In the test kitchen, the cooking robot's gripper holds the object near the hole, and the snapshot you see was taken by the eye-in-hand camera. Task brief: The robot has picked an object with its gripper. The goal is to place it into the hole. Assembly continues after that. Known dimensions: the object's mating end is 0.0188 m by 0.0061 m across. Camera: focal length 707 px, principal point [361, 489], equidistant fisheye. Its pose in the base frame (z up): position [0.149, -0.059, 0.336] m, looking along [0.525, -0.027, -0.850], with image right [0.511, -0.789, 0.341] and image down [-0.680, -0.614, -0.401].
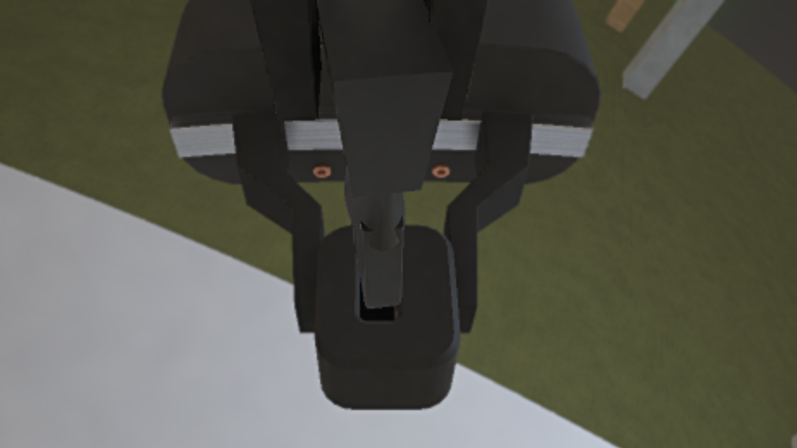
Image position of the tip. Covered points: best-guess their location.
[375, 266]
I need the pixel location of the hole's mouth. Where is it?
[378, 278]
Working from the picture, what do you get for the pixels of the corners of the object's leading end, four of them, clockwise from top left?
[352, 231], [384, 227], [400, 304], [366, 309]
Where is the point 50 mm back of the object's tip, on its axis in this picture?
[370, 18]
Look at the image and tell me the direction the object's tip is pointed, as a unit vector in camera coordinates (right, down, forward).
[0.03, 0.36, 0.93]
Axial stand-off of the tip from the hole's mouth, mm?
17.4 mm
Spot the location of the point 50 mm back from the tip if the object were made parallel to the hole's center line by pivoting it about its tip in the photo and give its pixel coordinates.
[375, 18]
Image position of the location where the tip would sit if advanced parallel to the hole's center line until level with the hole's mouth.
[375, 322]
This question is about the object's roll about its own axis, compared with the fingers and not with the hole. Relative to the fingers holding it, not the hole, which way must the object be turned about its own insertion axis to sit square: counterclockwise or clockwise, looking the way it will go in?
Clockwise
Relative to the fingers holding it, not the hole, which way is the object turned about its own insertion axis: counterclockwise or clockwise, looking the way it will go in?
Counterclockwise
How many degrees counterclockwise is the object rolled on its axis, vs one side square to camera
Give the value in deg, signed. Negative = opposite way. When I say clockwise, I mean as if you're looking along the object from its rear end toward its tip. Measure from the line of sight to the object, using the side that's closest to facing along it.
8
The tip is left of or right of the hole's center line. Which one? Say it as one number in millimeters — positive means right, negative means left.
-0.5
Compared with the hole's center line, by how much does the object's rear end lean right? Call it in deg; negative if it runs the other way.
-1
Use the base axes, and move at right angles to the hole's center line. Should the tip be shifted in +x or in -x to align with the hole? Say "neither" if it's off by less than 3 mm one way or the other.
+x
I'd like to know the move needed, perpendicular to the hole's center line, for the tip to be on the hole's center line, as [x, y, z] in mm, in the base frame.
[9.3, 5.6, 1.0]
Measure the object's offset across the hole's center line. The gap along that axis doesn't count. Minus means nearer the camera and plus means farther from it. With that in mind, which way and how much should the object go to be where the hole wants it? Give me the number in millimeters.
+10.9 mm
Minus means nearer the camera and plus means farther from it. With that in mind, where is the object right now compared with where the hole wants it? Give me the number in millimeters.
-10.9 mm
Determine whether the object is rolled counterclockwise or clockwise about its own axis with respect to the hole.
counterclockwise
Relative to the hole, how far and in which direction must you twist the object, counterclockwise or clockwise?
Twist it 8° clockwise.
